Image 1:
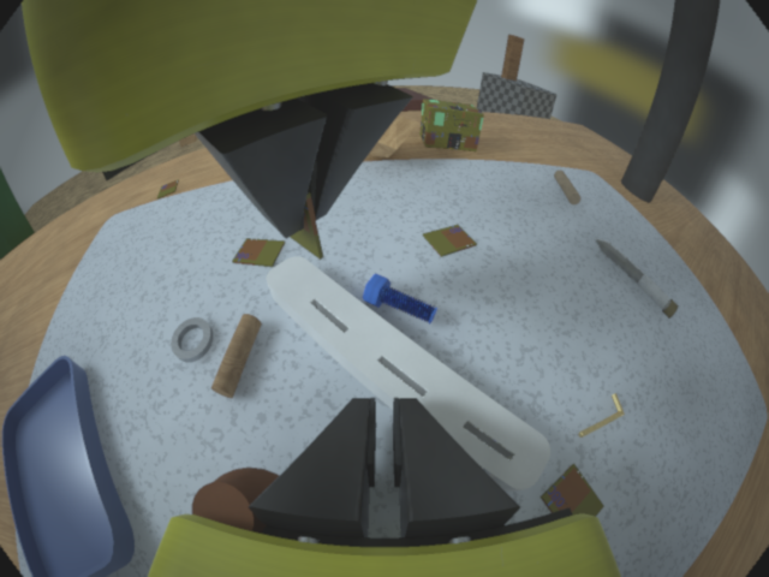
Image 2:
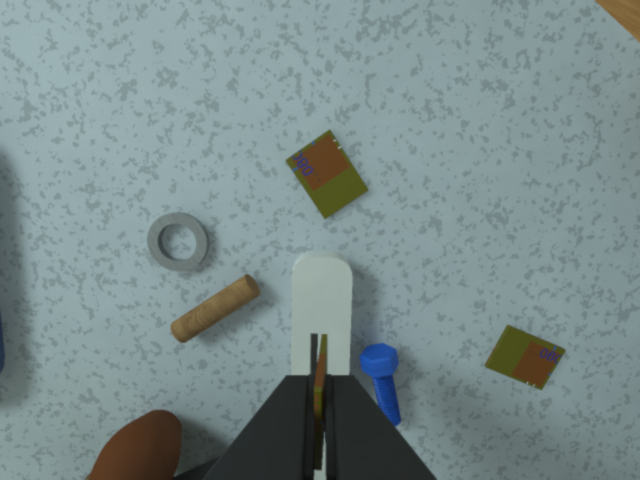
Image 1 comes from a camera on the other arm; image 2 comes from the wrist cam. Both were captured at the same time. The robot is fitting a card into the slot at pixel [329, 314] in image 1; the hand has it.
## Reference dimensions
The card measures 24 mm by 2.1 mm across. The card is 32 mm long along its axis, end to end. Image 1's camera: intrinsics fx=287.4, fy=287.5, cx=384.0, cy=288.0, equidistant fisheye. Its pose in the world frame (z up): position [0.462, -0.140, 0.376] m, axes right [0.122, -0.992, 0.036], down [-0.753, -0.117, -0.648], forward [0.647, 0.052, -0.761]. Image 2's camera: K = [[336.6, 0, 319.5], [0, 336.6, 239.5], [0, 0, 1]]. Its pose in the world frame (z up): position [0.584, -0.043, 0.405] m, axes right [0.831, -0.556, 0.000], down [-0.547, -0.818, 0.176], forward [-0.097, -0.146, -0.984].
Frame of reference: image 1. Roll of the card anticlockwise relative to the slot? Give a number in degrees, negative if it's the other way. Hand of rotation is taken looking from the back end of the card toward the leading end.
1
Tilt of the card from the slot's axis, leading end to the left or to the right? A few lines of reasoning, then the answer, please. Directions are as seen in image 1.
Leading end at (304, 246)
10 mm back along its center line: (299, 228)
If it were straight, that would be at (301, 227)
The difference has a component of 1.4 px to the left
At about 2.42 px/mm, that's 1.4 / 2.42 = 0.6 mm
Its back end leans asin(0.6 / 10) = 3° that way, so its leading end points to the right
So: right
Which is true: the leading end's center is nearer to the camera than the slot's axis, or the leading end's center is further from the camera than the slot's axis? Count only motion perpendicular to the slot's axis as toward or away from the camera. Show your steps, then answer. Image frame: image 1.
Image 1: leading end at (304, 246), slot at (329, 314)
Image 2: leading end at (324, 365), slot at (314, 359)
Let g be the gap along the axis, d the offset away from image 1's camera, and s the offset to the right in image 1
s ≈ -4.6 mm
In image 1 it looks 31.2 mm out along the axis: 0.59 g + 0.81 d + 0.02 s = 31.2
In image 2 it looks 1.8 mm out along the axis: 0.5 g - 0.75 d + 0.43 s = 1.8
Solving: g = 31.3 mm, d = 15.8 mm
So: further
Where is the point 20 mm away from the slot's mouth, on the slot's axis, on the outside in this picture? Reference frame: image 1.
(323, 287)
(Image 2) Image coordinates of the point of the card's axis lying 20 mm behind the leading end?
(320, 401)
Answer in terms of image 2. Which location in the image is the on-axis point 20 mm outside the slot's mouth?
(313, 386)
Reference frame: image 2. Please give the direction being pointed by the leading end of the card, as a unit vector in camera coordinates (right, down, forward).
[0.07, -0.18, 0.98]
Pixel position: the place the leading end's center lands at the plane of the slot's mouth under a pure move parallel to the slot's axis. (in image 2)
(323, 327)
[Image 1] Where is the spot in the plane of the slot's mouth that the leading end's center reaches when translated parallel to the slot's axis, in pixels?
(314, 292)
